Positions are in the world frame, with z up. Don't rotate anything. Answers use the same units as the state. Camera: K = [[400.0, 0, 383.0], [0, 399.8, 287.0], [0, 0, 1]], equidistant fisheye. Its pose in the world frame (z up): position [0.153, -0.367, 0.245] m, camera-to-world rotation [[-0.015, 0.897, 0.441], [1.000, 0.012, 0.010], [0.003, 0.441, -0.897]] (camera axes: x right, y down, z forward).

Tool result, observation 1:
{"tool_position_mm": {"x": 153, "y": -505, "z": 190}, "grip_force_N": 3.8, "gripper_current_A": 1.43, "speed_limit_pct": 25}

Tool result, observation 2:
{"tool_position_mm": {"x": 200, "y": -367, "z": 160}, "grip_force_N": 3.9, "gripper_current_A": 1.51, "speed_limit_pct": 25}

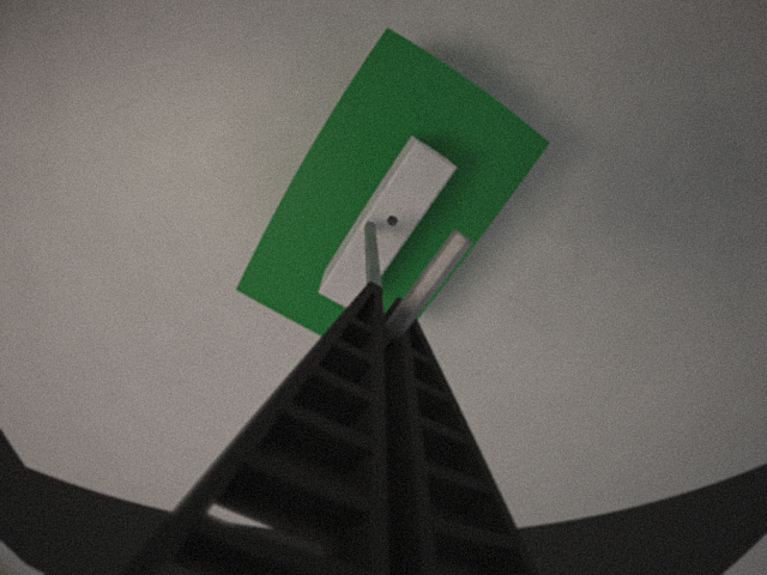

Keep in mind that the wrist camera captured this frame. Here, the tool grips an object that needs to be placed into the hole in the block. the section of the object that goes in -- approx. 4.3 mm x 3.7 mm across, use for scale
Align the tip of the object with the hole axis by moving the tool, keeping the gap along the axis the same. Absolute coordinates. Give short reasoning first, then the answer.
Now at {"x": 200, "y": -367, "z": 160}
Move by {"x": -2, "y": 9, "z": 0}
x: 200 - 2 = 198
y: -367 + 9 = -358
z: 160 + 0 = 160
=> {"x": 198, "y": -358, "z": 160}
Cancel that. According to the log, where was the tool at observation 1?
{"x": 153, "y": -505, "z": 190}
